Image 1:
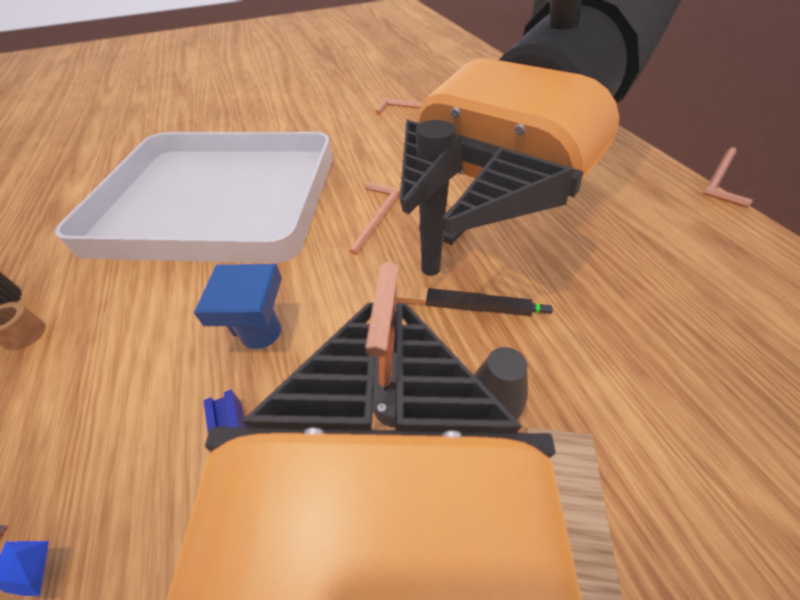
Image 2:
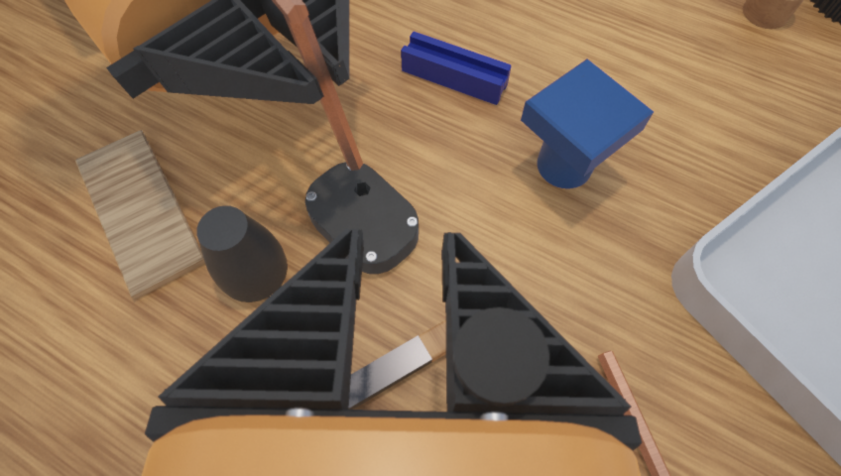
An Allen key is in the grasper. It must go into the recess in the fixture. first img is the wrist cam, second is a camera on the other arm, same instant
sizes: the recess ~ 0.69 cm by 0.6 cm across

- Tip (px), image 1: (384, 381)
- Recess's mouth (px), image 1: (389, 386)
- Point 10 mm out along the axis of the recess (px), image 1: (388, 375)
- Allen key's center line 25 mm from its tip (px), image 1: (385, 355)
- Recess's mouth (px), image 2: (362, 189)
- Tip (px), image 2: (355, 164)
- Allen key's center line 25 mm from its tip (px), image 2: (339, 124)
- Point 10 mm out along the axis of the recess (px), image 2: (359, 175)
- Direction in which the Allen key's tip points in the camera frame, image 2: [0.11, 0.44, 0.89]
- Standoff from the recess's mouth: 12 mm
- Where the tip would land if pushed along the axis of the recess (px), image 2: (358, 181)
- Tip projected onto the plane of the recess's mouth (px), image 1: (386, 393)

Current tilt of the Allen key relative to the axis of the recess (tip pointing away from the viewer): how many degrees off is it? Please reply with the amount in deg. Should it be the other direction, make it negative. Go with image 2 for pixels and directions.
-1

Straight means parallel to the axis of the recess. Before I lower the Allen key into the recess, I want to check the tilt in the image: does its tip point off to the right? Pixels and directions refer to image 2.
Yes

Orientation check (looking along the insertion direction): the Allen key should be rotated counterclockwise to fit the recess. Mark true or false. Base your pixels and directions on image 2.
True

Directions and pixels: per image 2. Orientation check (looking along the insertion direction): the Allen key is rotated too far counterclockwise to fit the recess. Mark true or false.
False

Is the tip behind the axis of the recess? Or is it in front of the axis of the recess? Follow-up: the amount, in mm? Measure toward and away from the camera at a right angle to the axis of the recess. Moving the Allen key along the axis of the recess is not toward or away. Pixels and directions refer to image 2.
Behind, 4 mm
